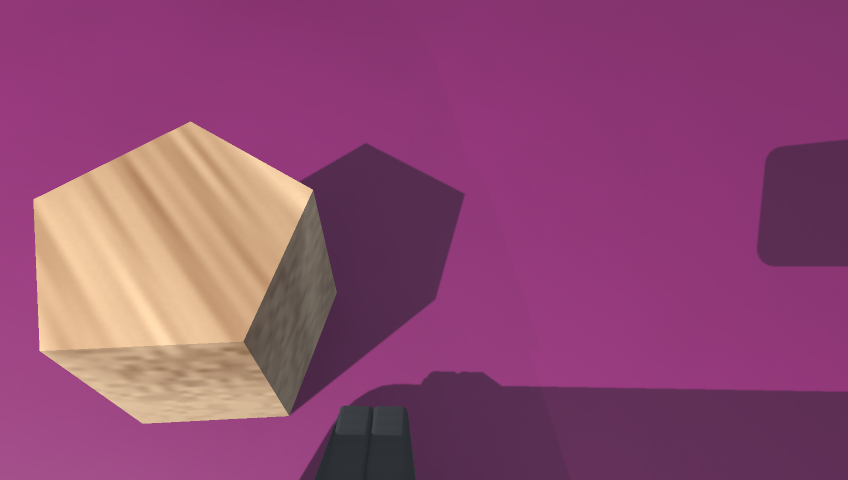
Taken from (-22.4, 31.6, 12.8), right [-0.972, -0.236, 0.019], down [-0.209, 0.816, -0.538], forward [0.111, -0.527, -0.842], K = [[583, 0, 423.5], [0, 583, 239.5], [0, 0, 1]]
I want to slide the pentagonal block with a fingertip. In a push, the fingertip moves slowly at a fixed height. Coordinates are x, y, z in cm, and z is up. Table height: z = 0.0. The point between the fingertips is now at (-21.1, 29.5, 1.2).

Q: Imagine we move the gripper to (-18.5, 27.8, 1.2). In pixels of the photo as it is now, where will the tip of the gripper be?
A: (276, 347)

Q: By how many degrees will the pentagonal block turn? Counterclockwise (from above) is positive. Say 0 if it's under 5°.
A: 0

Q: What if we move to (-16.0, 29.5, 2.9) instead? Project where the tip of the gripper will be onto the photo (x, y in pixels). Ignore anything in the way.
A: (89, 366)

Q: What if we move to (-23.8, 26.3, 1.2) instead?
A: (537, 342)
